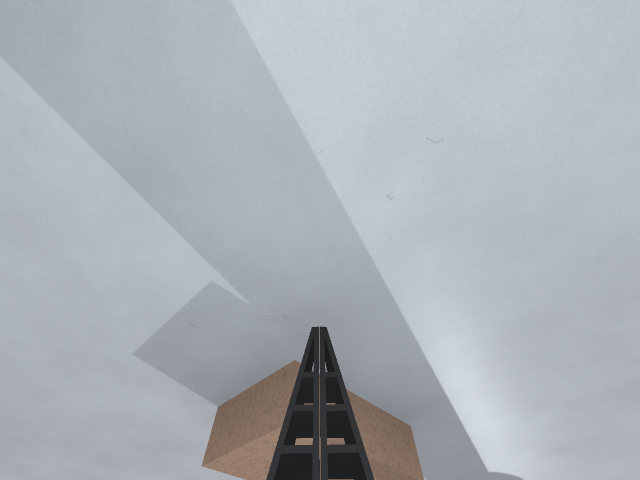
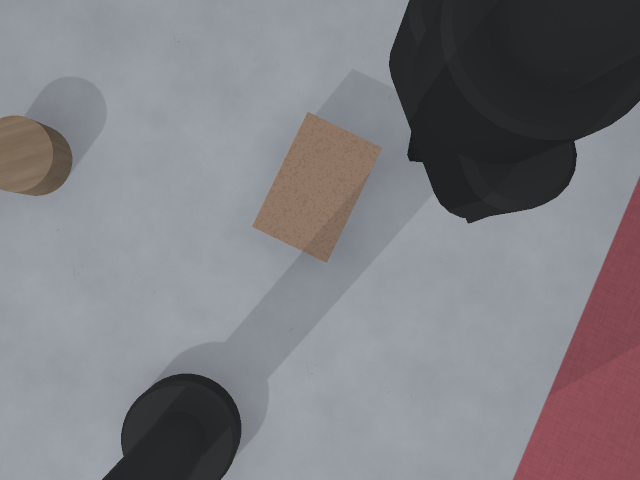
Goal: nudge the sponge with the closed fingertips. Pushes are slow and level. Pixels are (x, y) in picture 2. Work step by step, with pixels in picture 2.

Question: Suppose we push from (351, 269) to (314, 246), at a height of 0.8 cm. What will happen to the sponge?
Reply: Center of mass: (317, 189)
Looking along the push, its line passes 3.9 cm left of the center of mass.
Pushing on the left turns it clockwise.
Answer: It slides, and turns clockwise by about 15° (seen from above).
